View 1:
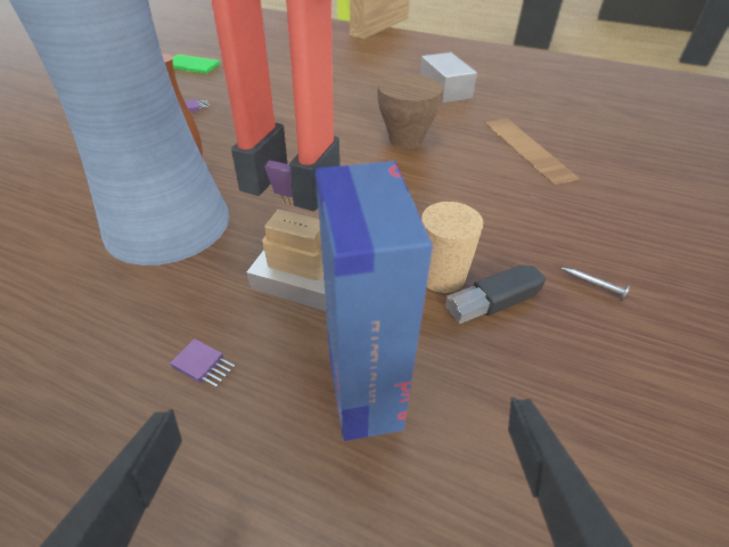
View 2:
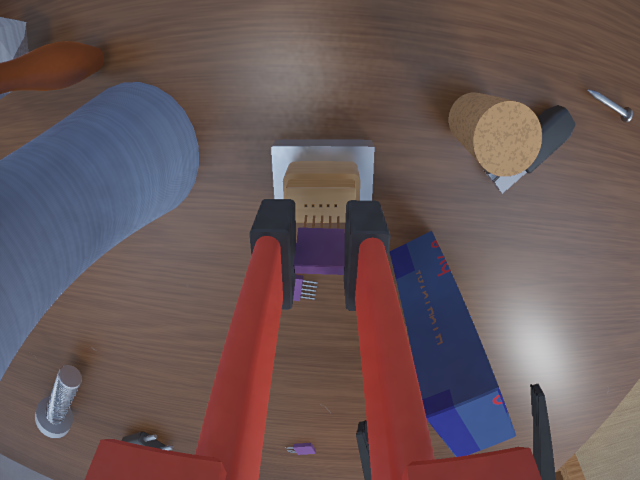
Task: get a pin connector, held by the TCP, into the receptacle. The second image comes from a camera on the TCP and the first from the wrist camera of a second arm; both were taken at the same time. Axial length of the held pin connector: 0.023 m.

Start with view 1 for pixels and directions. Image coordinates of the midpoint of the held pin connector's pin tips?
(295, 206)

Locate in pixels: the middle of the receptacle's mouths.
(295, 223)

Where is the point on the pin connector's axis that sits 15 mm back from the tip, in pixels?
(287, 181)

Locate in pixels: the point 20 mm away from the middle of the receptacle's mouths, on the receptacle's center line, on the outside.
(290, 183)

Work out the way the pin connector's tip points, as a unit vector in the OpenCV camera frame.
[0.08, 0.53, 0.85]

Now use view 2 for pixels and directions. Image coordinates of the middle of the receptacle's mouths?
(320, 205)

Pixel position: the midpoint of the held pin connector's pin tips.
(322, 216)

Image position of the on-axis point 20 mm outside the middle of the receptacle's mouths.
(318, 234)

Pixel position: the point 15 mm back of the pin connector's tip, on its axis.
(320, 250)

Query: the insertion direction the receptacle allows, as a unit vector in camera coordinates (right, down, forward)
[0.03, -0.49, 0.87]

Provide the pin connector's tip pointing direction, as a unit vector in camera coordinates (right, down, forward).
[0.04, -0.69, 0.73]

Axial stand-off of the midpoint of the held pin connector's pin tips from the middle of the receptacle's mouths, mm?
9.0 mm

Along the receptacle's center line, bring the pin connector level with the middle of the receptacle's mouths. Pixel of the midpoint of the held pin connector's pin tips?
(323, 204)

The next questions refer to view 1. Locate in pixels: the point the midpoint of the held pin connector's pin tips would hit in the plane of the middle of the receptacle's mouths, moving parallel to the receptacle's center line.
(297, 223)

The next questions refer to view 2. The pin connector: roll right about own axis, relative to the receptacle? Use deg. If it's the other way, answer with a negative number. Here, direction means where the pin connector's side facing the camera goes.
1

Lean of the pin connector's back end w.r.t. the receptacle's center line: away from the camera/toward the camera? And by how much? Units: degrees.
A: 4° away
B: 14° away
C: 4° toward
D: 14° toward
B

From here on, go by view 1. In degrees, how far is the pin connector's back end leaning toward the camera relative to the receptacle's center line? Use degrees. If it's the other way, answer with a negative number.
12

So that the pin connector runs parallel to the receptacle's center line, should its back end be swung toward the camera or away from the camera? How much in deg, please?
12° away
